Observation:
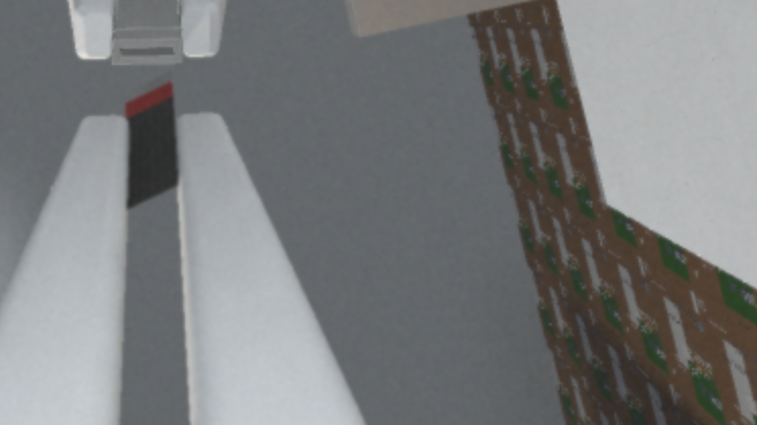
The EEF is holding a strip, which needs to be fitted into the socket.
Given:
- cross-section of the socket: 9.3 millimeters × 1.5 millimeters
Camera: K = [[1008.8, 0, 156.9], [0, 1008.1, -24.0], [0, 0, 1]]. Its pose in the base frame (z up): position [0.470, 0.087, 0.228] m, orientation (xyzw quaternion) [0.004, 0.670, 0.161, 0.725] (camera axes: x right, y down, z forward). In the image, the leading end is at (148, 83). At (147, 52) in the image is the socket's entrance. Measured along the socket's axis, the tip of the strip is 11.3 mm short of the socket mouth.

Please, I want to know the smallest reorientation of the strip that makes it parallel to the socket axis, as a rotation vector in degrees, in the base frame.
[0, 1, 0]

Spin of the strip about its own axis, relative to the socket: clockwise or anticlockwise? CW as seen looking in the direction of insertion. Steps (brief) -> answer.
Across its leading end, its midline runs from (126, 94) to (171, 72)
Matched to the socket, that would run from (123, 84) to (173, 83)
So it's rolled about 26° anticlockwise
Final answer: Anticlockwise

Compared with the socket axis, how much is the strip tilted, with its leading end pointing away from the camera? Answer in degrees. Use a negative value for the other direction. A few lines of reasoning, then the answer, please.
Leading end at (148, 83)
30 mm back along its center line: (150, 167)
If it were straight, that would be at (148, 168)
The difference has a component of 0.8 px nearer to the camera
At about 6.59 px/mm, that's 0.8 / 6.59 = 0.1 mm
Its tail end leans asin(0.1 / 30) = 0° that way
Final answer: 0

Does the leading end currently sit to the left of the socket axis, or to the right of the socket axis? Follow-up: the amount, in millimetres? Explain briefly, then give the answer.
Leading end at (148, 83), socket at (147, 52)
Gap along the axis ≈ 11.3 mm
Pushed straight in, it lands at (148, 59)
Its miss has a component of 1.8 px to the right
Scale that way ≈ 5.67 px/mm
Offset = 1.8 / 5.67 = 0.3 mm
Final answer: 0.3 mm right

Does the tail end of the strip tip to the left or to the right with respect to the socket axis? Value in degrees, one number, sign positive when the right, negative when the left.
1

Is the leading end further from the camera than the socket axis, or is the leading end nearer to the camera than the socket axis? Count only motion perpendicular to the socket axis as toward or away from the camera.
Further

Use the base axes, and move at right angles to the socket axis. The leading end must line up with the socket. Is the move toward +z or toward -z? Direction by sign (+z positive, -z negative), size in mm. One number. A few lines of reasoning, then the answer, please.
Move to the right ≈ -0.3 mm, along [0.06, 0.24, -0.97]
Move further from the camera ≈ -1.3 mm, along [0.06, 0.97, 0.25]
z: -0.3 × -0.97 + -1.3 × 0.25 = 0.0 mm
Final answer: 0.0

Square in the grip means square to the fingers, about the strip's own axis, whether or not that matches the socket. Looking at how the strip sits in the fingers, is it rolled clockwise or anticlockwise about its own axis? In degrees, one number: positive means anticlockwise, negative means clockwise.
26

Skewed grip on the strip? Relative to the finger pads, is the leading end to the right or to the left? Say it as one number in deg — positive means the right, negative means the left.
-1
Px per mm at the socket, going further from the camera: 5.3
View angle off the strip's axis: 22°
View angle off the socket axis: 21°
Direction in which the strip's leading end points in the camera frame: [-0.02, -0.28, 0.96]
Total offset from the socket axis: 1.4 mm
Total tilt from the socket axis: 1°
